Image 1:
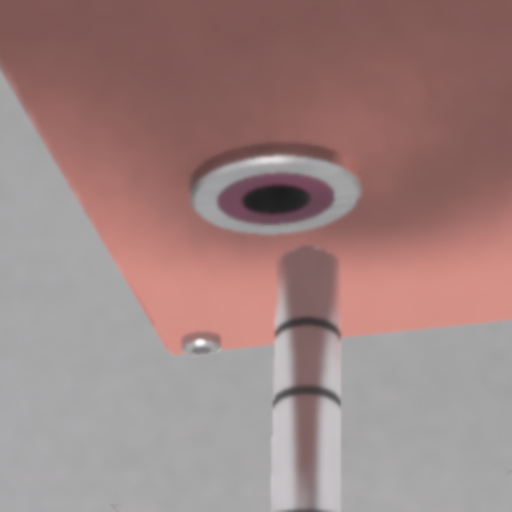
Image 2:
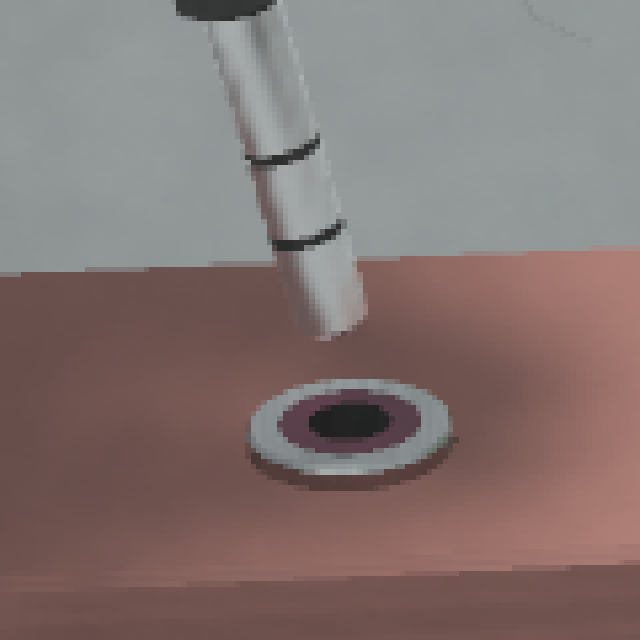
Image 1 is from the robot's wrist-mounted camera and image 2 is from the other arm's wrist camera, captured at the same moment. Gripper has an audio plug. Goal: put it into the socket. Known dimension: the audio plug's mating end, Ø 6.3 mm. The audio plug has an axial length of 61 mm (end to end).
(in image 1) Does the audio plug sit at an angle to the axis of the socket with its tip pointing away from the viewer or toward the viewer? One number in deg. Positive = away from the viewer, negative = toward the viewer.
+11
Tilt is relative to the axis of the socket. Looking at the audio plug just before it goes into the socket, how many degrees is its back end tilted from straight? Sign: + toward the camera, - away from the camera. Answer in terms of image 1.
+11°
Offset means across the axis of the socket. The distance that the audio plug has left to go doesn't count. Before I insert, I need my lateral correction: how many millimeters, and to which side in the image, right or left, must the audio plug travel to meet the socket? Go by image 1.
3.0 mm, left
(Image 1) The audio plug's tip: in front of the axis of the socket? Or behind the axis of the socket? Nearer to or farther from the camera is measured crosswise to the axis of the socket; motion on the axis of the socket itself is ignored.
in front
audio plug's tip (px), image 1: (308, 258)
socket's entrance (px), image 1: (276, 199)
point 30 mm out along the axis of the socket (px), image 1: (291, 484)
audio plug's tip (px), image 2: (334, 327)
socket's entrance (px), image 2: (349, 421)
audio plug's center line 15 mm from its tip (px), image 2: (287, 166)
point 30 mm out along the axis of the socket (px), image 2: (331, 81)
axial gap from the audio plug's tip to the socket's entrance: 7.4 mm
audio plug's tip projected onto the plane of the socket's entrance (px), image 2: (338, 406)
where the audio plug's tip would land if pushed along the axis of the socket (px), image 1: (304, 192)
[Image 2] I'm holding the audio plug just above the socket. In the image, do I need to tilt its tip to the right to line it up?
No
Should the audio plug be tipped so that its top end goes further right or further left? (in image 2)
right
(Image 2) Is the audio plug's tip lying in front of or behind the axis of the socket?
behind
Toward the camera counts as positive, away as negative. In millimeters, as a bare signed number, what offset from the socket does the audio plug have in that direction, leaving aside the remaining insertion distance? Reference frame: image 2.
-3.1
